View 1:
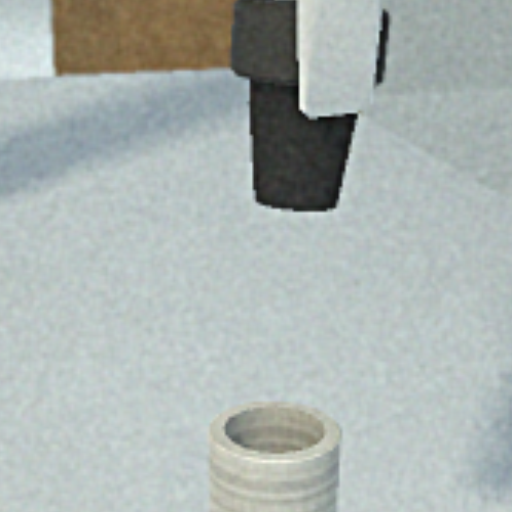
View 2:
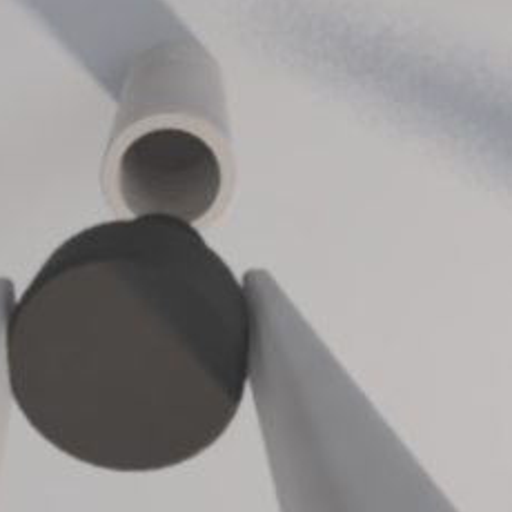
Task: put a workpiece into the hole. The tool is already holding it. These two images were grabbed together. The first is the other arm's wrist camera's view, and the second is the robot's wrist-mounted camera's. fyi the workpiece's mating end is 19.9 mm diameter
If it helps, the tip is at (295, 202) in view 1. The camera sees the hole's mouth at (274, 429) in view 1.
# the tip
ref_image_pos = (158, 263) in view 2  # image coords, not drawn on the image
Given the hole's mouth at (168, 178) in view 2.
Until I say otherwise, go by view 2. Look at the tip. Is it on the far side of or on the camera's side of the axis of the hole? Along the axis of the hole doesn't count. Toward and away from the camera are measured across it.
Camera's side
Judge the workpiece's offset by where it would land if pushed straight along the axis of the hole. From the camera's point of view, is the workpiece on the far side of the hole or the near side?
The near side
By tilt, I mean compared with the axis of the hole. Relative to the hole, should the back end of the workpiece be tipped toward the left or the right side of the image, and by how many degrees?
Toward the right side, 5 degrees
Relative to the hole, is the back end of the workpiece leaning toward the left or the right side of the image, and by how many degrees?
Toward the left side, 5 degrees
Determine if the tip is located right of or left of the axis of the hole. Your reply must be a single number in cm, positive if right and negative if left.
-0.06
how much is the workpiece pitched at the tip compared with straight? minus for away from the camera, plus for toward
-4°
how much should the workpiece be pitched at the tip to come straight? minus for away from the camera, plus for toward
+4°
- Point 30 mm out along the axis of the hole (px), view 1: (278, 289)
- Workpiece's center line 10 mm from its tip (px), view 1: (300, 149)
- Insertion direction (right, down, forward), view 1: [-0.03, 0.91, 0.40]
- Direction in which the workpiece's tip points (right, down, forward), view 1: [-0.08, 0.95, 0.31]
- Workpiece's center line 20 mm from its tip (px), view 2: (140, 314)
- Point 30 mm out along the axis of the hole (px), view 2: (164, 237)
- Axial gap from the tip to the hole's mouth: 4.70 cm
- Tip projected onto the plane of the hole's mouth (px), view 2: (166, 164)
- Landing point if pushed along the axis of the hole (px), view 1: (288, 426)
